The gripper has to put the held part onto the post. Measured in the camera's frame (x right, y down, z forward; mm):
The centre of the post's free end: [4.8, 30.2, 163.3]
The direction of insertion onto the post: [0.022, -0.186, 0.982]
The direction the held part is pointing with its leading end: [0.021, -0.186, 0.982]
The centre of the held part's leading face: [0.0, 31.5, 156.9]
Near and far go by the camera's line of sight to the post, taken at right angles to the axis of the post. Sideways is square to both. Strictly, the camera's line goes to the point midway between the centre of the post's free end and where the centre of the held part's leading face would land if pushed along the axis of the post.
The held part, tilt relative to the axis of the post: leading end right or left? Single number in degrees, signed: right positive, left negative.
0

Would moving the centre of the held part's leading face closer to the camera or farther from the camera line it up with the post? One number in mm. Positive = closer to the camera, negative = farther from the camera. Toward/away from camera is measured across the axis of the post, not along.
0.1

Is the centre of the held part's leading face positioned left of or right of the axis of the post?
left
